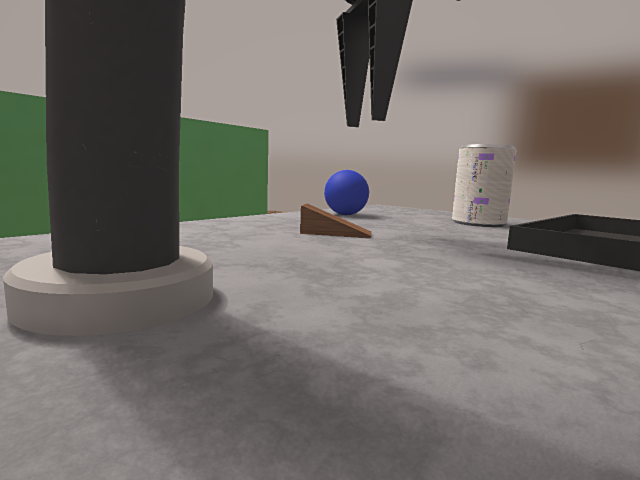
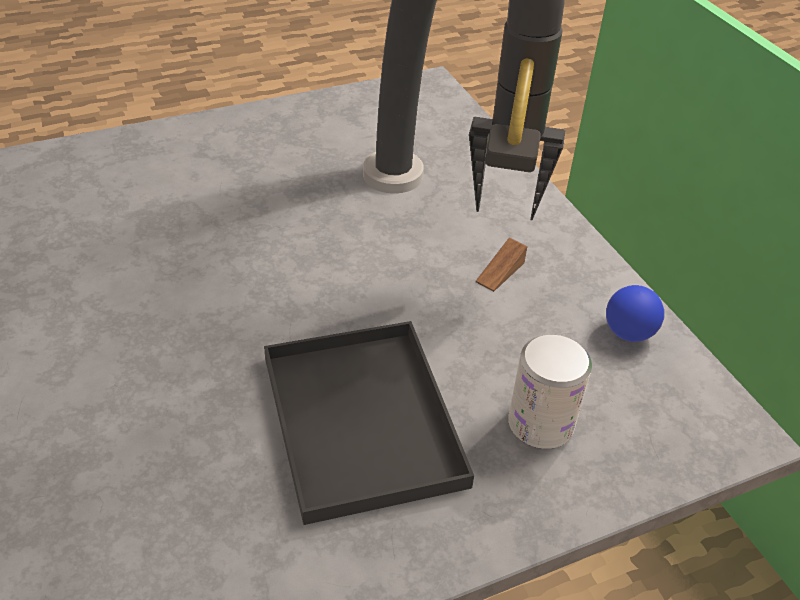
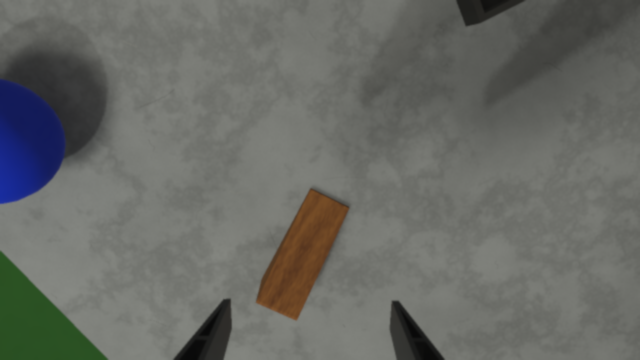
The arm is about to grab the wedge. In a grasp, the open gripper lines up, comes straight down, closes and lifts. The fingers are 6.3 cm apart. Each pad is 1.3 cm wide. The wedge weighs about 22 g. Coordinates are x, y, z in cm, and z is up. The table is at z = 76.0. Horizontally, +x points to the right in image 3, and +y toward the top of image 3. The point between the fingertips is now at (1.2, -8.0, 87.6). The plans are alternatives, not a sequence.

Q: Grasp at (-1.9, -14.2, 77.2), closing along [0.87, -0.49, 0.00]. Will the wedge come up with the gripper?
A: No

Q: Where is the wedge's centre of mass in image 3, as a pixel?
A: (296, 262)

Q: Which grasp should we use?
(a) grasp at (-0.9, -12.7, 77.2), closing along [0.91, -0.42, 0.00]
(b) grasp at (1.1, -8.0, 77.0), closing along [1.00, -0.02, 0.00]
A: (a)

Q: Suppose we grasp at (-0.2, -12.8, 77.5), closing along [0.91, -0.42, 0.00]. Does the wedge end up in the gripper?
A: Yes.

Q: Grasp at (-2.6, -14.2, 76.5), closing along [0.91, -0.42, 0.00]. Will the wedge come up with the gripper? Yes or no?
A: No

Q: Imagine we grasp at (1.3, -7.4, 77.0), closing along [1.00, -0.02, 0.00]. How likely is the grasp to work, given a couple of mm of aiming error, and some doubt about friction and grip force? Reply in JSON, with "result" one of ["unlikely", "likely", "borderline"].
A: {"result": "unlikely"}

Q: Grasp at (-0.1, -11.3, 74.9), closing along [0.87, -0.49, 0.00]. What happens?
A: A finger hits the table on the way in.

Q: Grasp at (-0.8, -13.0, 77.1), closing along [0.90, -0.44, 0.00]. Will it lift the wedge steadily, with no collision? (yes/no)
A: yes

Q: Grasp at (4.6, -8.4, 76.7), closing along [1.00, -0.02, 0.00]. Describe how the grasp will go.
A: A finger hits the wedge on the way in.

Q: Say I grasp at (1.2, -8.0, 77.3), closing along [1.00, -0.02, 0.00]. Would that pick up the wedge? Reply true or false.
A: false
